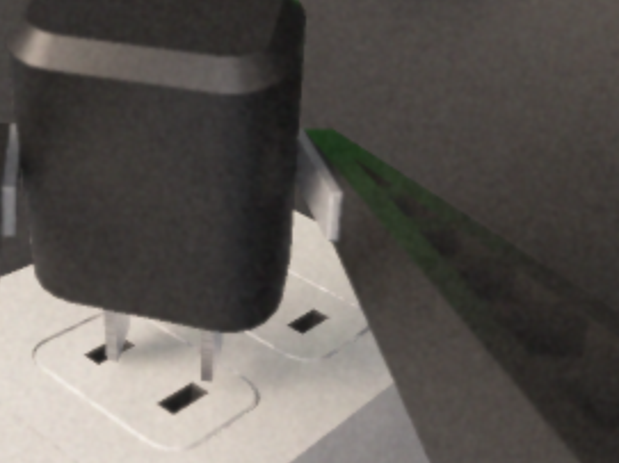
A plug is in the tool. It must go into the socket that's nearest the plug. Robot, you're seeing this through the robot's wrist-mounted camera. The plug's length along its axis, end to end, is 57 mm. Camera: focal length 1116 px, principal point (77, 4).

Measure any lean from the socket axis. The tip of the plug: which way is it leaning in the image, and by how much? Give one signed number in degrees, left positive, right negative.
-8°
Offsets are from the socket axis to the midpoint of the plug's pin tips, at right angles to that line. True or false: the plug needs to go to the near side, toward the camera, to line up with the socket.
True
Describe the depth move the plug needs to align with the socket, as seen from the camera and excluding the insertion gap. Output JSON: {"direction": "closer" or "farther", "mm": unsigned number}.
{"direction": "closer", "mm": 2.7}
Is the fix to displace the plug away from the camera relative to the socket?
No
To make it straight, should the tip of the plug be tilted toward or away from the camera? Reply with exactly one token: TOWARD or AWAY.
TOWARD
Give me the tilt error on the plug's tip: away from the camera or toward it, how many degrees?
Away from the camera, 20°
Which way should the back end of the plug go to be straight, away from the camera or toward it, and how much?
Away from the camera, 20 degrees.
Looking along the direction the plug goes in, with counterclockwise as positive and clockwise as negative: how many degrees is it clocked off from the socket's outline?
26°
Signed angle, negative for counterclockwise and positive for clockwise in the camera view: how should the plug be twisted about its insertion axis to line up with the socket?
26°
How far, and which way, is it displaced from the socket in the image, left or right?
2.1 mm right
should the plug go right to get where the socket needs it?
no
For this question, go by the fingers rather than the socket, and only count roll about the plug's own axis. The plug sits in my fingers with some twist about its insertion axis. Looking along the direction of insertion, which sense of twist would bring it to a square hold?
Counterclockwise
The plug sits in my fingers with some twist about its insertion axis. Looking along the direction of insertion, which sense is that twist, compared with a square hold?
Clockwise
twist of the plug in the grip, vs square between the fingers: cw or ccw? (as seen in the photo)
cw
